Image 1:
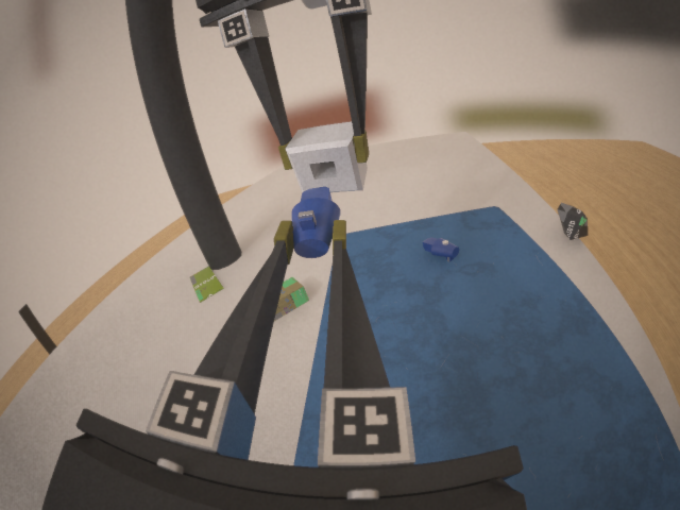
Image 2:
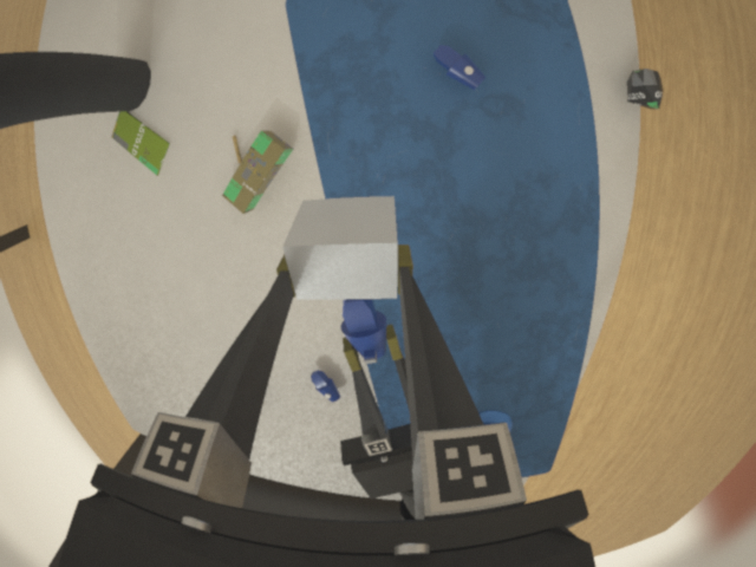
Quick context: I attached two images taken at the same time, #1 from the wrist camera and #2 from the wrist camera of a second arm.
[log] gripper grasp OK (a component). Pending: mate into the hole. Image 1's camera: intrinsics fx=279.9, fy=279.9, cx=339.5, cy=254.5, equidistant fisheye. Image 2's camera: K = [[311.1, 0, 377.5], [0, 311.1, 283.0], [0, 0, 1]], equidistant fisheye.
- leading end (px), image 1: (318, 192)
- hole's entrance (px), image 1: (323, 170)
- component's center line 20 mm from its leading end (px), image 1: (315, 216)
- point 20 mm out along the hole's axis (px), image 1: (315, 192)
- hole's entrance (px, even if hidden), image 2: (350, 276)
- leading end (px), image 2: (353, 297)
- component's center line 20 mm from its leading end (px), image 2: (364, 326)
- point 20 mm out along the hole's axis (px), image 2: (354, 309)
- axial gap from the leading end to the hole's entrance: 15.6 mm
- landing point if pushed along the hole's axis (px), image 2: (350, 270)
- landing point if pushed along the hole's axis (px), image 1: (325, 175)
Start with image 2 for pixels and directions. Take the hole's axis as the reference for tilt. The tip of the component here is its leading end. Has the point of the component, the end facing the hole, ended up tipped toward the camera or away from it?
Away from it
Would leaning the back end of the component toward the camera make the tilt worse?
Yes
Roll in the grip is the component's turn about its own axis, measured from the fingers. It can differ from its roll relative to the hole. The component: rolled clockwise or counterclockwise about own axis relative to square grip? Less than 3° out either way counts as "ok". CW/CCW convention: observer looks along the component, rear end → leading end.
counterclockwise
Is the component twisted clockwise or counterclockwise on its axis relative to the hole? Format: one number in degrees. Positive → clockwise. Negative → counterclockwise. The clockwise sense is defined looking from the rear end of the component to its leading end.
+2
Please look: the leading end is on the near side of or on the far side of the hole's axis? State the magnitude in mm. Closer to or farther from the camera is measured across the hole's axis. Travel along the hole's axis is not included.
3.4 mm to the far side
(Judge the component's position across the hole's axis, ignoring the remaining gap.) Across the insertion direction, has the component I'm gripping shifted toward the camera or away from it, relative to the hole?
It has shifted away from the camera.
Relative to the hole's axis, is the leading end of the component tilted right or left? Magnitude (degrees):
9° left
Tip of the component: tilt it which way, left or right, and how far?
9° to the right
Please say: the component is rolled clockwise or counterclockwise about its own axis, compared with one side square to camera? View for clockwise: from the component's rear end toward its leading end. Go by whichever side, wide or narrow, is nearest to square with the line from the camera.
counterclockwise
